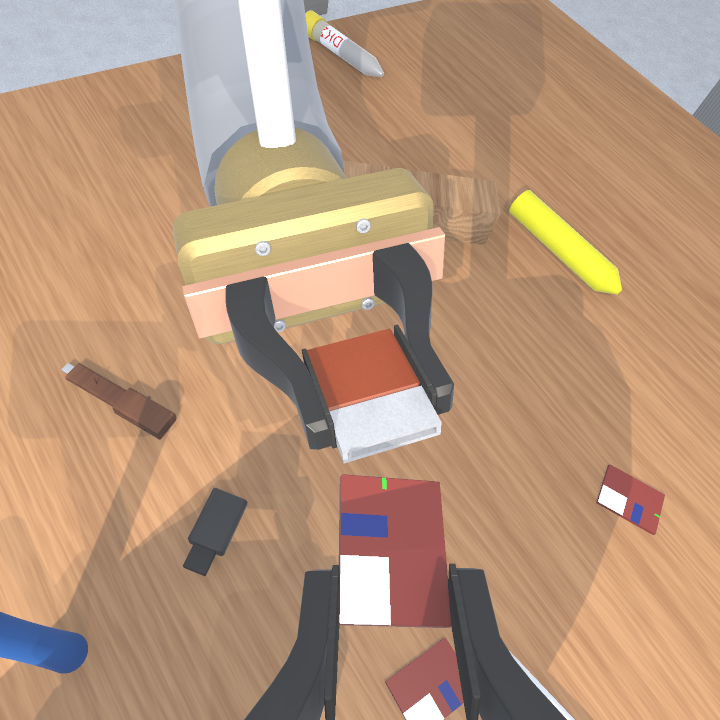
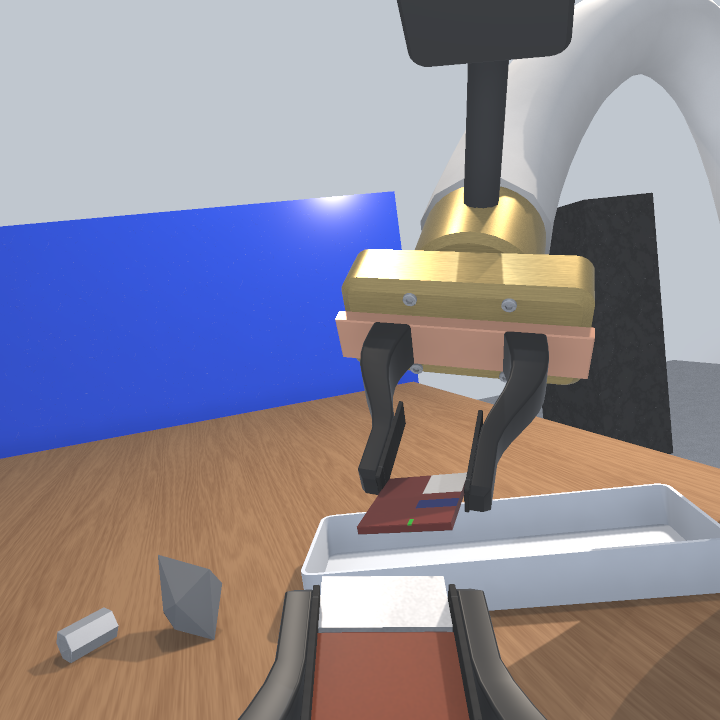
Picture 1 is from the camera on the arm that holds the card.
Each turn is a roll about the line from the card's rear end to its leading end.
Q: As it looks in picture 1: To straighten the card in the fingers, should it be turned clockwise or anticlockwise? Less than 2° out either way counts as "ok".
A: Anticlockwise
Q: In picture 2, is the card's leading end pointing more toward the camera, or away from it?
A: Toward
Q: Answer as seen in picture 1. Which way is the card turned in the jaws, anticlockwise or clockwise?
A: Clockwise
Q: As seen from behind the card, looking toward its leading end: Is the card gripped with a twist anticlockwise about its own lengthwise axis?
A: No
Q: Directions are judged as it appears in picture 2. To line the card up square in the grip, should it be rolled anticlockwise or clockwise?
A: Clockwise
